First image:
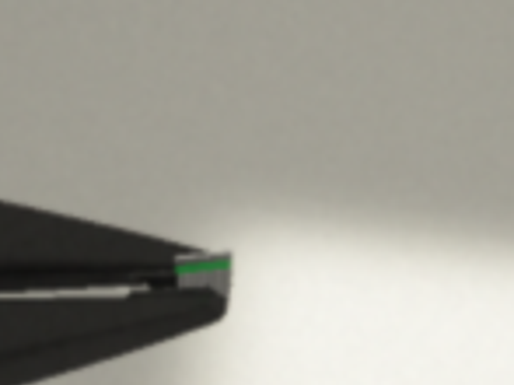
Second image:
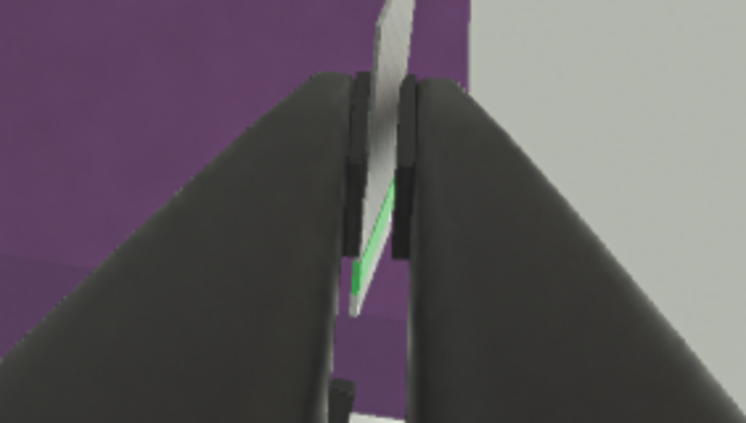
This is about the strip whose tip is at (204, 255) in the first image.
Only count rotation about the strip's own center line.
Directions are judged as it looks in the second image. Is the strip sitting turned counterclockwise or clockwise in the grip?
clockwise
